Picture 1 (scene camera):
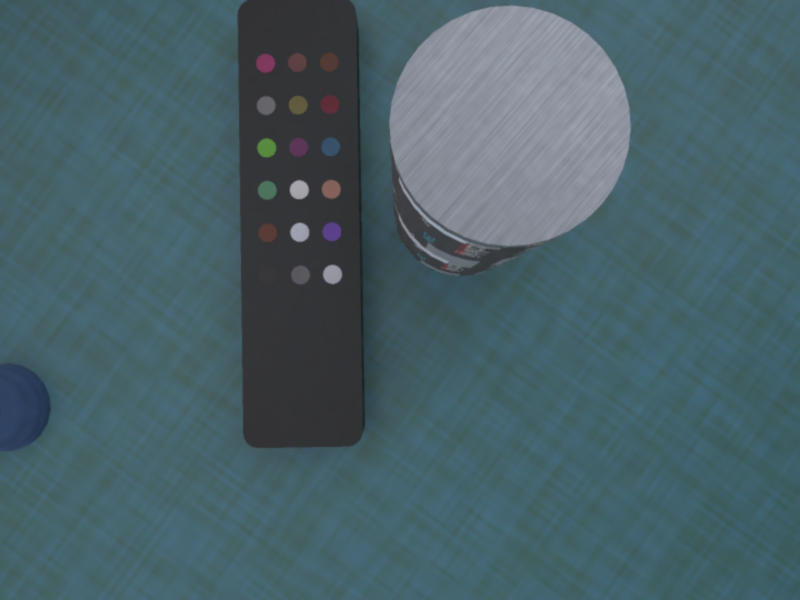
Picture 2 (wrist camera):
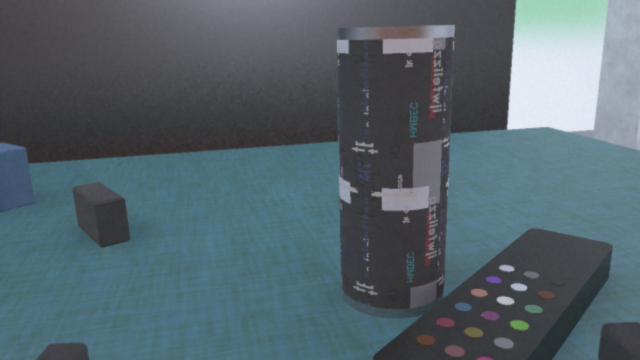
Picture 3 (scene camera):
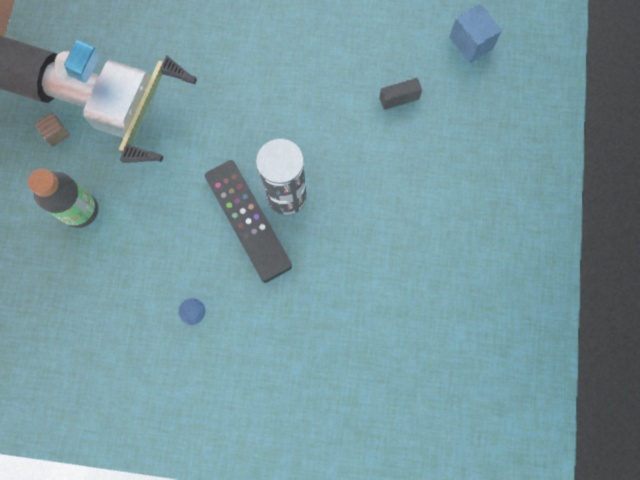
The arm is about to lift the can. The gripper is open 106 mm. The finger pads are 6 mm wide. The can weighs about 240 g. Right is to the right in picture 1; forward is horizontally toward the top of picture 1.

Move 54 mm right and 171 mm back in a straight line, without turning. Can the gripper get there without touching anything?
No.
